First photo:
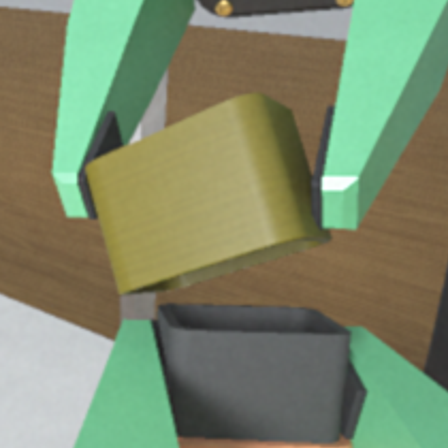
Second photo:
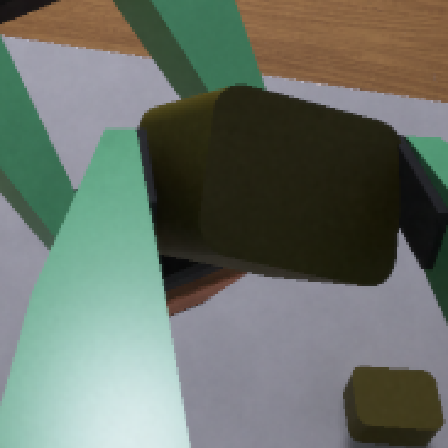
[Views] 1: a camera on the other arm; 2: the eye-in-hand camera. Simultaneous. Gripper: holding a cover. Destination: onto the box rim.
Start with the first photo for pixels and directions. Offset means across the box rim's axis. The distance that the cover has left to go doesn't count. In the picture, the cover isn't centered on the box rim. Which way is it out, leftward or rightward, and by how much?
Leftward, 5.3 mm
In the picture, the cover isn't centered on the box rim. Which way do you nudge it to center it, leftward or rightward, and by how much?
Rightward, 5.3 mm
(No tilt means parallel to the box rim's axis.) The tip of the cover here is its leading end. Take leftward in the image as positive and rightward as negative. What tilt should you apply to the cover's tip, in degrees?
20°
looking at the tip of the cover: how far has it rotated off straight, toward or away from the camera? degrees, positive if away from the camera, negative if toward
-14°
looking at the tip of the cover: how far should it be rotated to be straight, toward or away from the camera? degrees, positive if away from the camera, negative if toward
+14°
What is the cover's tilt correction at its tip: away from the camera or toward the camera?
The tip needs 14° away from the camera.
